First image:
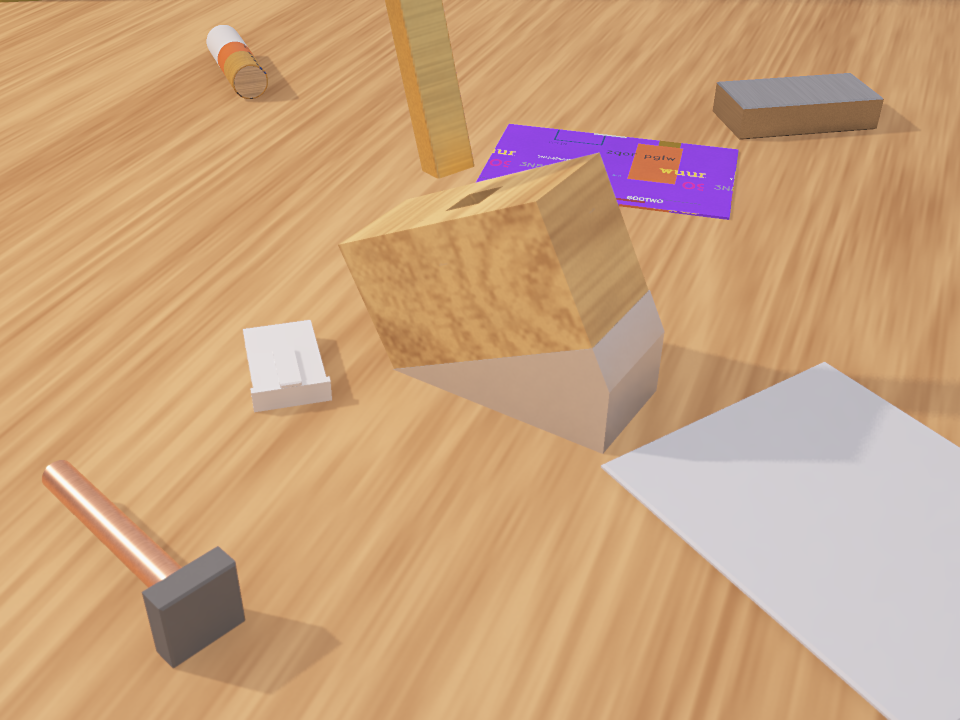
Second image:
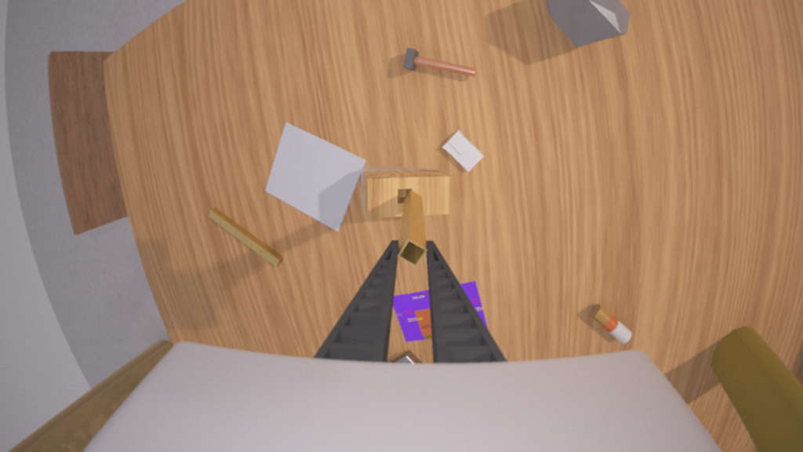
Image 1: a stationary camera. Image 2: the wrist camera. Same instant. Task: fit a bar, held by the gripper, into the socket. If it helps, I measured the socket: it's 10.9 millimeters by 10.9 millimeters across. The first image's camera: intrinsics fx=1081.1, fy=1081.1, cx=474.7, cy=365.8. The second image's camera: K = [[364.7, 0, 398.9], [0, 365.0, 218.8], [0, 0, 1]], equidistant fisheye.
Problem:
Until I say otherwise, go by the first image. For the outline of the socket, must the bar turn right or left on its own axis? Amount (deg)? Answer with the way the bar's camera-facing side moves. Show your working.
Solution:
Across its tip, its midline runs from (429, 174) to (466, 162)
Matched to the socket, that would run from (436, 175) to (459, 160)
So it's rolled about 30° left
Answer: 30° right
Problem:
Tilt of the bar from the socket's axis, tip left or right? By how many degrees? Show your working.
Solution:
Tip at (448, 168)
30 mm back along its center line: (422, 42)
If it were straight, that would be at (398, 47)
The difference has a component of 23.1 px right
At about 4.39 px/mm, that's 23.1 / 4.39 = 5.3 mm
Its back end leans asin(5.3 / 30) = 10° that way, so its tip points left
Answer: 10° left
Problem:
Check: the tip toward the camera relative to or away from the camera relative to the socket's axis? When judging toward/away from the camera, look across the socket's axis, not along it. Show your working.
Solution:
The first image: tip at (448, 168), socket at (473, 198)
The second image: tip at (413, 199), socket at (404, 196)
Let g be the gap along the axis, d the offset away from the first image's camera, and s the offset to the right in the first image
s ≈ -3.0 mm
In the first image it looks 9.0 mm out along the axis: 0.98 g + 0.19 d = 9.0
In the second image it looks 5.8 mm out along the axis: 0.3 g + 0.95 d - 0.03 s = 5.8
Solving: g = 8.5 mm, d = 3.3 mm
Answer: Away
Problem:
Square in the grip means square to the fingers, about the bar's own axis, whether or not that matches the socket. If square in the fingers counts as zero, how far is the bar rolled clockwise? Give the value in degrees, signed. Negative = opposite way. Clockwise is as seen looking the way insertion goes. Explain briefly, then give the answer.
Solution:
Across its tip, its midline runs from (429, 174) to (466, 162)
Square in the fingers, that would run from (436, 175) to (459, 160)
So it's rolled about 30° clockwise
Answer: 30
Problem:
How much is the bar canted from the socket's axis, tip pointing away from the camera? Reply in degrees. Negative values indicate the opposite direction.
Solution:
9
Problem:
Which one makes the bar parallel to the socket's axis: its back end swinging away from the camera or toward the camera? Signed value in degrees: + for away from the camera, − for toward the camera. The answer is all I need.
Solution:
9
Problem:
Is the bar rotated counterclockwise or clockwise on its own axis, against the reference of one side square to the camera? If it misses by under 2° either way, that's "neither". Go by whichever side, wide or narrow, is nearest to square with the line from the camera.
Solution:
Counterclockwise
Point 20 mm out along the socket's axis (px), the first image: (442, 119)
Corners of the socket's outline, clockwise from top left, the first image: (444, 211), (469, 194), (503, 186), (478, 203)
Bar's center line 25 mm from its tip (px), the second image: (412, 207)
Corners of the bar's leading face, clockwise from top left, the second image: (410, 189), (422, 196), (415, 208), (403, 201)
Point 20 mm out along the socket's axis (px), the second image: (410, 202)
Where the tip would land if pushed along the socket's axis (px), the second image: (410, 196)
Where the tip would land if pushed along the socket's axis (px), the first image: (461, 201)
